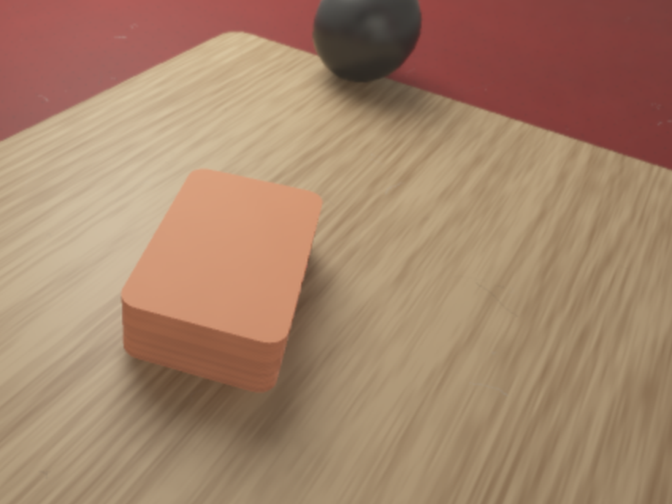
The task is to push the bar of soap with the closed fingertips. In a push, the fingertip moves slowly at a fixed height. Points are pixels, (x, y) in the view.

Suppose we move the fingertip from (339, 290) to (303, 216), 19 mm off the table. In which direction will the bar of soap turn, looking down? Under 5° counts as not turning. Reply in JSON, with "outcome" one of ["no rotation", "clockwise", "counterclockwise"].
{"outcome": "counterclockwise"}
